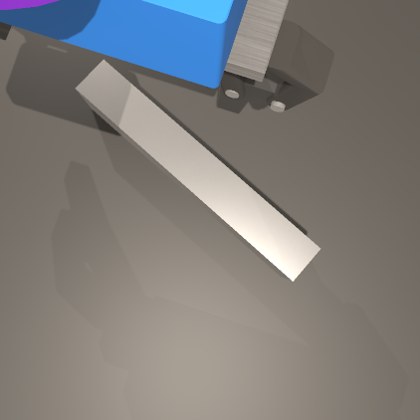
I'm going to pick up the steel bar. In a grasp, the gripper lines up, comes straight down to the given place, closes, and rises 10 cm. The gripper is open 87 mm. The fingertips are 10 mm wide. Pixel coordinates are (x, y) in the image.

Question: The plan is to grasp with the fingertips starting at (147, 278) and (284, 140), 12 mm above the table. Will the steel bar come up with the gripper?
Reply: Yes
